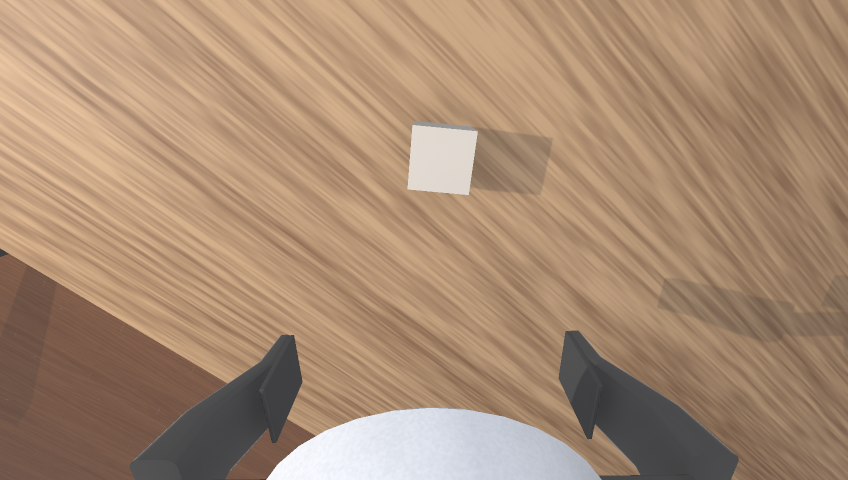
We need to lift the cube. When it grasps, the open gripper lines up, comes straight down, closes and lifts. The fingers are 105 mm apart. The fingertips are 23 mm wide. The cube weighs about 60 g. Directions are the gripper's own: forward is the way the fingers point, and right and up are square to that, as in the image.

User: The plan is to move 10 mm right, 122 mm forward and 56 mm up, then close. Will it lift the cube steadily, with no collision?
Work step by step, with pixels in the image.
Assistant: Open fingertips: [361, 164] and [521, 161]
Their height above the table: 34 mm
Way in: clear.
The fingers overlap it by 6 mm from their tips.
Width at the pads: 42 mm
Once gripped, the pads press on it about 5° from head-on.
Weight: about 60 g
Center of mass: [440, 156], 2 mm horizontally from the middle of where it's gripped
The pads can hold that.
Answer: Yes

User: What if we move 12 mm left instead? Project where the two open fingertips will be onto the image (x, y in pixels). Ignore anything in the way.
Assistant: [268, 359] and [530, 355]

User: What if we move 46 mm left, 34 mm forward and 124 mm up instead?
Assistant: [153, 21] and [441, 14]

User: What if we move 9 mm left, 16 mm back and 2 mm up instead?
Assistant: [258, 383] and [553, 379]

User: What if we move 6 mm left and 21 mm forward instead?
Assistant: [299, 328] and [531, 324]
